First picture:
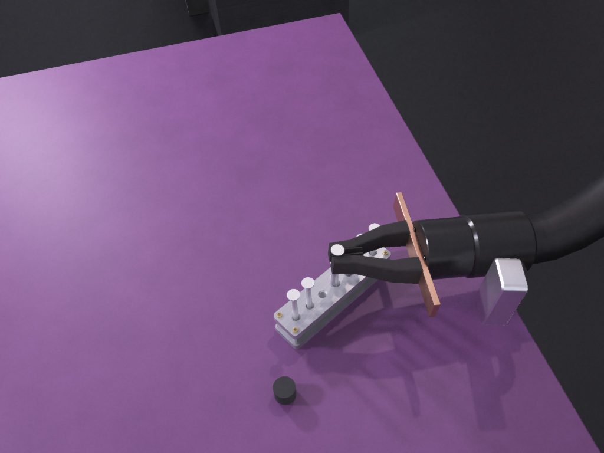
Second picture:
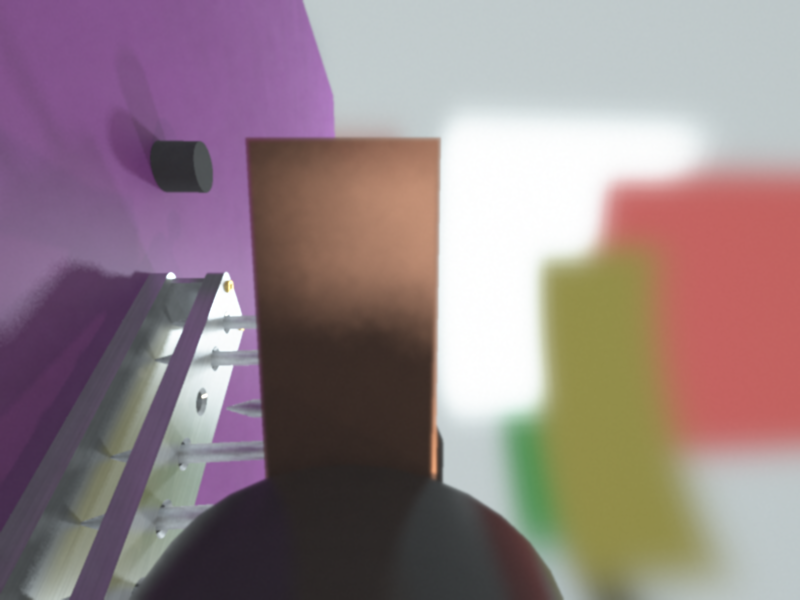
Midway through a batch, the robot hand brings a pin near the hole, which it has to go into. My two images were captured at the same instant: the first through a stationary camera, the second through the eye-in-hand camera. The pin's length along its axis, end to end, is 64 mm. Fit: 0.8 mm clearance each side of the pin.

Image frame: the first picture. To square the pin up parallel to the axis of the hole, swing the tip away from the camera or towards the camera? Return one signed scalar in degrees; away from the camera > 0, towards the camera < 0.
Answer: +1

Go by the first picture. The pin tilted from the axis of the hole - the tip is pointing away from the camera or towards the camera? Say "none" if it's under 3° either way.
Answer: none

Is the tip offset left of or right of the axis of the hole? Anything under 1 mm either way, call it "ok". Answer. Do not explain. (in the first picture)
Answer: Right

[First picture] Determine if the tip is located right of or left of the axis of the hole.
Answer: Right
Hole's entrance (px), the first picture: (322, 294)
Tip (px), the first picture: (331, 287)
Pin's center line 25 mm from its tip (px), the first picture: (333, 273)
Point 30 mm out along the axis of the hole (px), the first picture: (322, 278)
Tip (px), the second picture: (227, 408)
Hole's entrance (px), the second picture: (201, 401)
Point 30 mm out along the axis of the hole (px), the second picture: (288, 398)
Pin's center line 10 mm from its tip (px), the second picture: (257, 408)
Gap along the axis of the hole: 11.5 mm
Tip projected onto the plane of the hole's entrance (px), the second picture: (191, 409)
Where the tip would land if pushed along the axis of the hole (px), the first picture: (331, 293)

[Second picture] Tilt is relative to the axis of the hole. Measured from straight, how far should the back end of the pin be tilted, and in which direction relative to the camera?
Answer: 5°, away from the camera

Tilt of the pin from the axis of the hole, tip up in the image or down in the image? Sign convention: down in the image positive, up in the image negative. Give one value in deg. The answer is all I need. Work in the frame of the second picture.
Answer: -2
